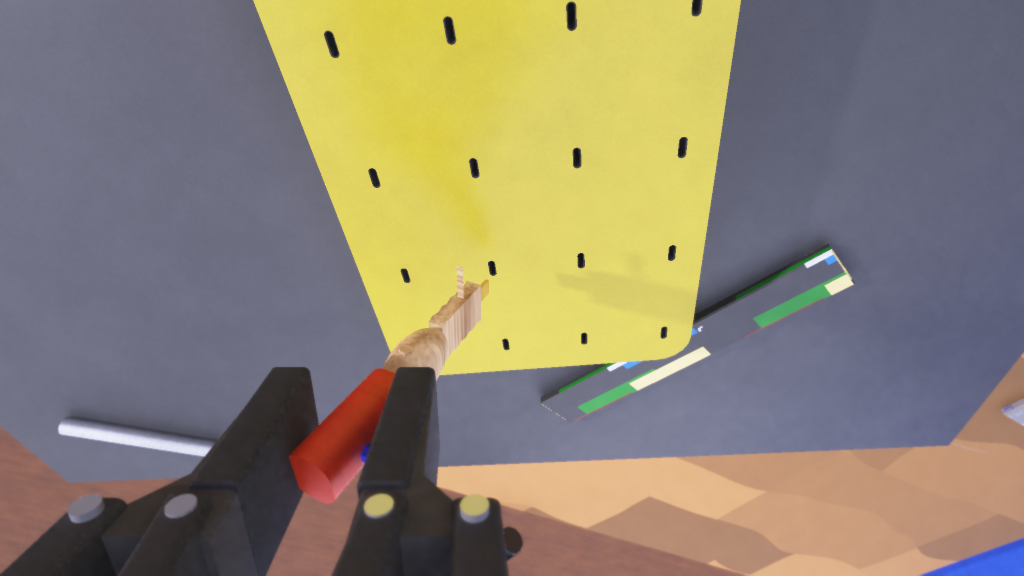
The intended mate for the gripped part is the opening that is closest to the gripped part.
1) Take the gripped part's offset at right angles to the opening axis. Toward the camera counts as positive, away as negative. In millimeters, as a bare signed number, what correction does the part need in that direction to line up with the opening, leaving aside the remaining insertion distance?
-2
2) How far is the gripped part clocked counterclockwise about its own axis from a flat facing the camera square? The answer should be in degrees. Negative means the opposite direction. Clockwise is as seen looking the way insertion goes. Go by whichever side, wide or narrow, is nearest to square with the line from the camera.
33
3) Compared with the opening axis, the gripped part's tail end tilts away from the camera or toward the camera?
toward
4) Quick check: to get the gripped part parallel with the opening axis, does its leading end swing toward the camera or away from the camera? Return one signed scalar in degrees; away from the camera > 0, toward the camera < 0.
-7
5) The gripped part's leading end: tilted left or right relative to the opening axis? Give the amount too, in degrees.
26° right
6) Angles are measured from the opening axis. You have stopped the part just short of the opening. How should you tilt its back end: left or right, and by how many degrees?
Right, 26°
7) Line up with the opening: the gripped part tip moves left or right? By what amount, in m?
0.001 m right
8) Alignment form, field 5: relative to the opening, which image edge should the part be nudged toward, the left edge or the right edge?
Right edge
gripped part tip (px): (487, 286)
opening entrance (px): (492, 268)
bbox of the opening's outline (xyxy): [488, 261, 495, 275]
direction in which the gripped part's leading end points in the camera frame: [0.43, -0.51, 0.74]
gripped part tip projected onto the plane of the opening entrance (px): (488, 263)
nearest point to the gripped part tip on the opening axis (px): (491, 291)
